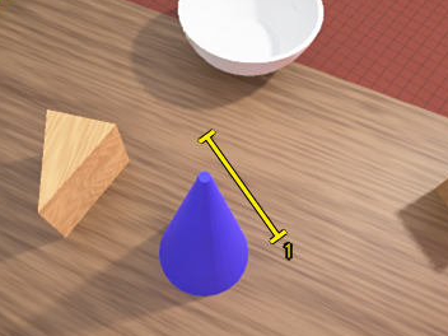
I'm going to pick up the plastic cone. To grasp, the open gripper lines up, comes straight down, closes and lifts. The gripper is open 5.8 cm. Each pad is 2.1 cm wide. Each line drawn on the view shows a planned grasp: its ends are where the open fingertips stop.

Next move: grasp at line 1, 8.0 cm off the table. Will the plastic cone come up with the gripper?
No.
